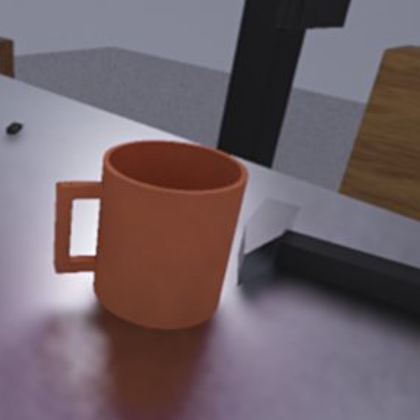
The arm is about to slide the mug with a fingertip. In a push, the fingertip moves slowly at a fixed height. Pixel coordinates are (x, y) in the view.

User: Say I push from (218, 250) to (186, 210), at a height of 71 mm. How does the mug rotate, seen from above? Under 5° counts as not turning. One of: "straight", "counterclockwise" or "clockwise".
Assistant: counterclockwise
